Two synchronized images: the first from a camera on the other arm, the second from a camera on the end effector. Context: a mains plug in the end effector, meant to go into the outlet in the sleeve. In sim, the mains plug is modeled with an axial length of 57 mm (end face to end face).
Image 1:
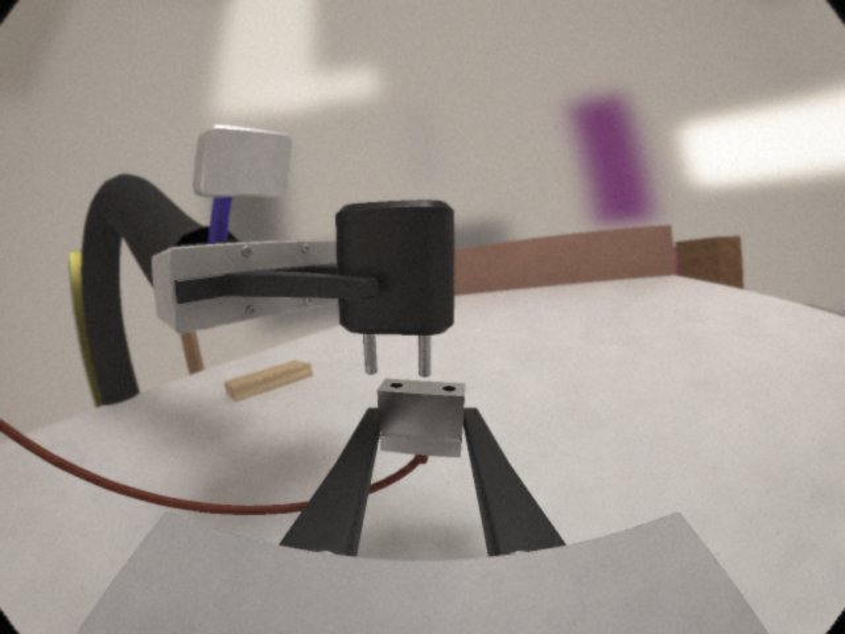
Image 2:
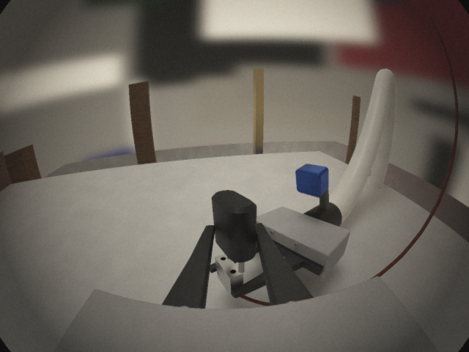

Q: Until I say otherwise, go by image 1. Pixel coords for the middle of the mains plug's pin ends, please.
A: [397, 374]
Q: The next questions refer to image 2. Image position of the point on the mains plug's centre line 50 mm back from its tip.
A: [232, 207]
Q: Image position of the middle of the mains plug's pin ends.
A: [235, 264]
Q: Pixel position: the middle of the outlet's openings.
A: [227, 264]
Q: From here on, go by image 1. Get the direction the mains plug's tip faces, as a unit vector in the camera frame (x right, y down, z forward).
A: [0.01, 0.98, 0.20]
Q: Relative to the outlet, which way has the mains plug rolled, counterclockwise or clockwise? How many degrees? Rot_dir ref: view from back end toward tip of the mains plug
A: Counterclockwise, 1°
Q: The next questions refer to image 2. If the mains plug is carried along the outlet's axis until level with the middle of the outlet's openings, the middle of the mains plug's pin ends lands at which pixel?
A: [235, 269]
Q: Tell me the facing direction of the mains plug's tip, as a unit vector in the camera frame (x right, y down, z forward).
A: [0.04, 0.97, 0.25]
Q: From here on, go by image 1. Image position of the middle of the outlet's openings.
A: [422, 387]
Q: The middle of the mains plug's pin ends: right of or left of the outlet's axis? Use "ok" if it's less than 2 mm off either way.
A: Left
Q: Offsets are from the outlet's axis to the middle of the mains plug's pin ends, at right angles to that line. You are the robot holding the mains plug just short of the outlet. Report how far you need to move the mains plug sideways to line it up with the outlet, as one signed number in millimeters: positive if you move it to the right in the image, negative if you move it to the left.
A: +8.7 mm
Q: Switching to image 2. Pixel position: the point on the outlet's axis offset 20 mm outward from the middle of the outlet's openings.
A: [226, 246]
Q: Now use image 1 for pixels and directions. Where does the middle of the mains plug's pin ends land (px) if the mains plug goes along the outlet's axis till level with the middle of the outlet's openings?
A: [398, 388]
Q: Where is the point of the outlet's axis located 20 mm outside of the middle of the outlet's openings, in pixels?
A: [422, 332]
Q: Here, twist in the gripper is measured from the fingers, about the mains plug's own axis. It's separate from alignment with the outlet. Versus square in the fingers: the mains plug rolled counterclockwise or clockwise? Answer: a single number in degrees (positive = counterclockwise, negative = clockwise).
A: +27
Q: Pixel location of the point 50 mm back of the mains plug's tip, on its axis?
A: [394, 226]
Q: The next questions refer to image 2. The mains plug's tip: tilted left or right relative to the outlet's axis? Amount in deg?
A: 0°
